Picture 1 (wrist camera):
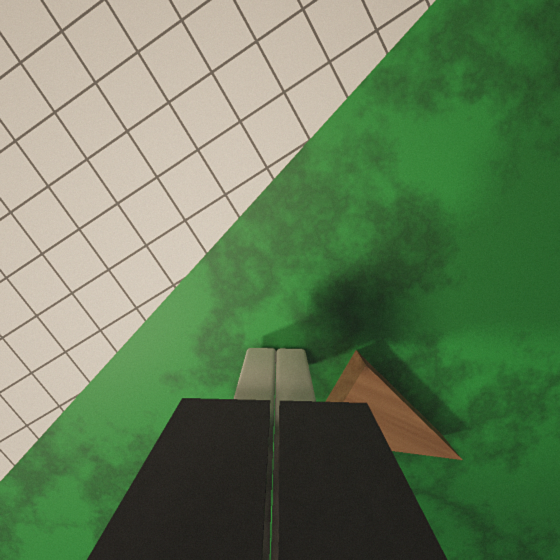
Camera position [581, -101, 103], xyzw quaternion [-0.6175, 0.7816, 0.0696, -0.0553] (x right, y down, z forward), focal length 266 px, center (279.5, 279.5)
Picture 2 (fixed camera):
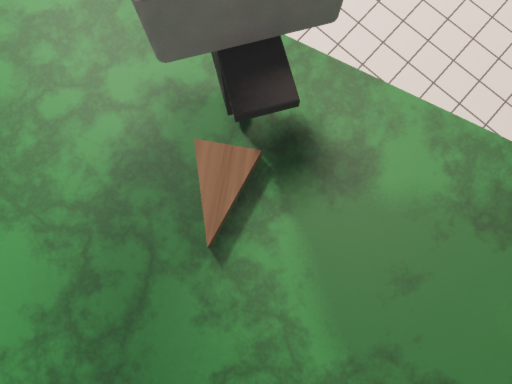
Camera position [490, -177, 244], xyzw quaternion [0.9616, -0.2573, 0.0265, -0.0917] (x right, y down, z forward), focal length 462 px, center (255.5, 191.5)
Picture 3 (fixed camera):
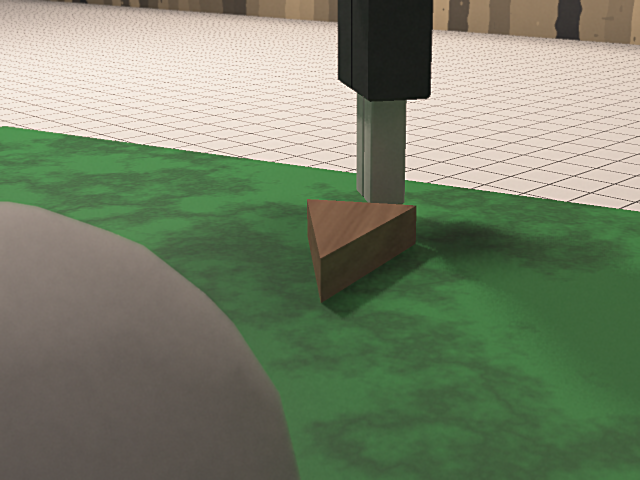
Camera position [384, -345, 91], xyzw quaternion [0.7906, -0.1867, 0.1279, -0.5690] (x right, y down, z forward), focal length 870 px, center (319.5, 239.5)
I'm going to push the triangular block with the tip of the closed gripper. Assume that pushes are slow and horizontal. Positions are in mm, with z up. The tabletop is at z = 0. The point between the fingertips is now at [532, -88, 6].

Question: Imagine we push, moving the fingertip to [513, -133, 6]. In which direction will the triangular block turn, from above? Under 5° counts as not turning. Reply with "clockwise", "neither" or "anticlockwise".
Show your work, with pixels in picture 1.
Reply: The push goes from [276, 361] to [395, 380].
In picture 1, it goes mostly right.
The center of mass is at [377, 412].
The push's line passes above the center of mass.
Pushing right, above the center of mass, turns it clockwise.
Answer: clockwise
